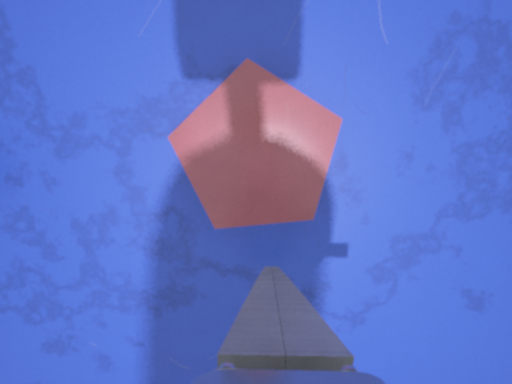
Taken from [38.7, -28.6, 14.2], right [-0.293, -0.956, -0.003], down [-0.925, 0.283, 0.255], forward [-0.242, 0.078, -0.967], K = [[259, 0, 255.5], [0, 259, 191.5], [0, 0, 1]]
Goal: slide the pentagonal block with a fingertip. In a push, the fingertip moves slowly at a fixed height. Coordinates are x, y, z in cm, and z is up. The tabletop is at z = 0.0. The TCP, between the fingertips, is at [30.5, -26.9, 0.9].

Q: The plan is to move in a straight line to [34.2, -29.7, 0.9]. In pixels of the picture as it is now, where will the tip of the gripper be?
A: [301, 201]

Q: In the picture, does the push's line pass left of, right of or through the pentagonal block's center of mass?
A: Right of it

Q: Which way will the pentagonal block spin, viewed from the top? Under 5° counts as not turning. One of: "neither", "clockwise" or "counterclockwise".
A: counterclockwise
